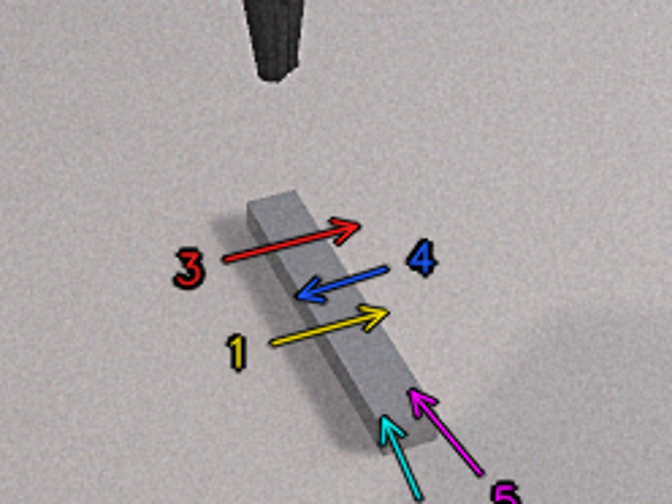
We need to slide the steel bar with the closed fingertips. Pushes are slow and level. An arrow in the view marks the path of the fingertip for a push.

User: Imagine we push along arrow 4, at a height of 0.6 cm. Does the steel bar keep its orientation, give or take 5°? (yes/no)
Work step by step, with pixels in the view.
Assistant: The push goes from (385, 269) to (299, 296).
In the view, it goes mostly left.
The center of mass is at (335, 313).
The push's line passes above the center of mass.
Pushing left, above the center of mass, turns it counterclockwise.
Answer: no
